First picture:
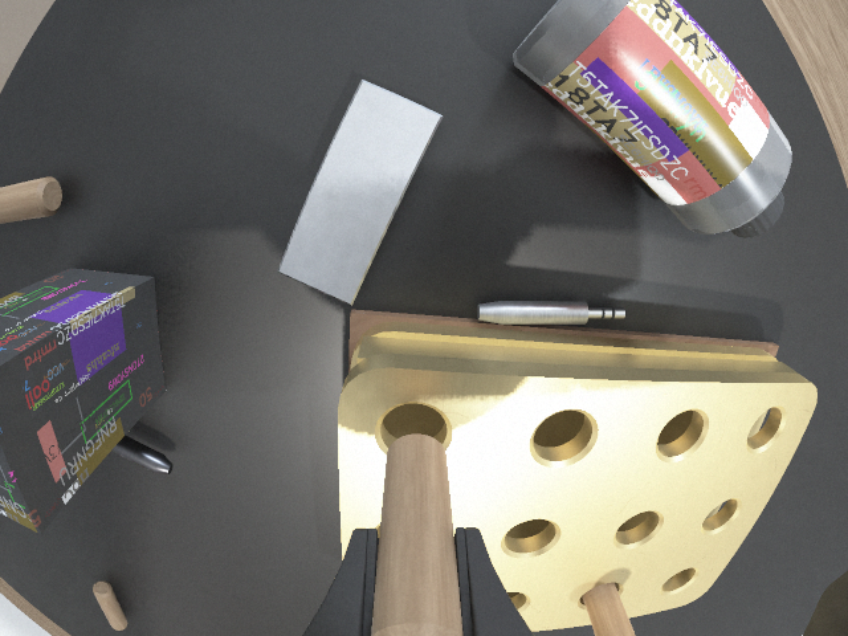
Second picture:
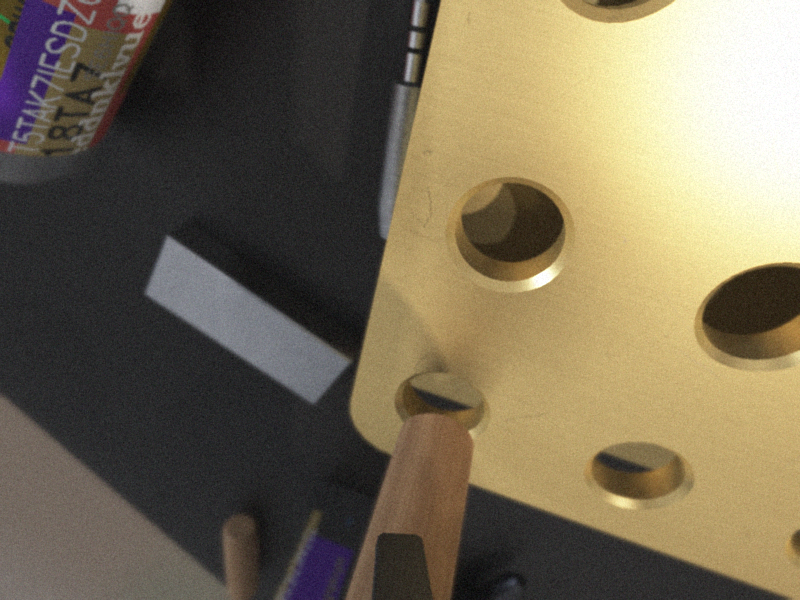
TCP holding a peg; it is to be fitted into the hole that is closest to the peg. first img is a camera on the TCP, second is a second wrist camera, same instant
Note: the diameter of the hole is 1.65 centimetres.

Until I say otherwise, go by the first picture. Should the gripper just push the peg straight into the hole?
Yes. It's lined up and straight, so slide it straight in.
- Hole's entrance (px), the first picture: [413, 434]
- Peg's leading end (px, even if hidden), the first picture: [416, 453]
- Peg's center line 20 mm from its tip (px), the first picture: [416, 514]
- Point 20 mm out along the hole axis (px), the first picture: [413, 489]
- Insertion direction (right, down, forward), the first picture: [-0.02, -0.34, 0.94]
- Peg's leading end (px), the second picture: [438, 433]
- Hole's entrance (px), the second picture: [441, 409]
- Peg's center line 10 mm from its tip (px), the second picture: [427, 478]
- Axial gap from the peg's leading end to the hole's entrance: 6.7 mm
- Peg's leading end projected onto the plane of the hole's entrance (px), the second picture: [444, 407]
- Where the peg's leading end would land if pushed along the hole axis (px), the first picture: [416, 436]

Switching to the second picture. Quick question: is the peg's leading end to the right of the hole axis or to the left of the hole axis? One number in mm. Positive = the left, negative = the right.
-0.5
